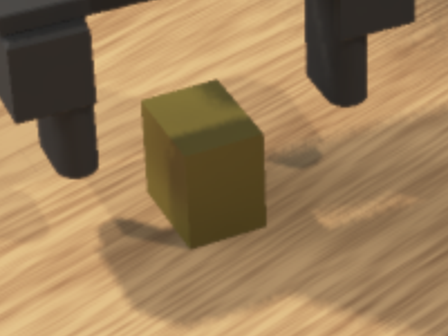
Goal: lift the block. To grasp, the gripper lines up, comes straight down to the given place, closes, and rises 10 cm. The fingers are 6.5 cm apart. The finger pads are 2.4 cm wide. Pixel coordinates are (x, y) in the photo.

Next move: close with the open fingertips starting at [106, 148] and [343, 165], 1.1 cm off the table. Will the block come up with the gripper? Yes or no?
Yes
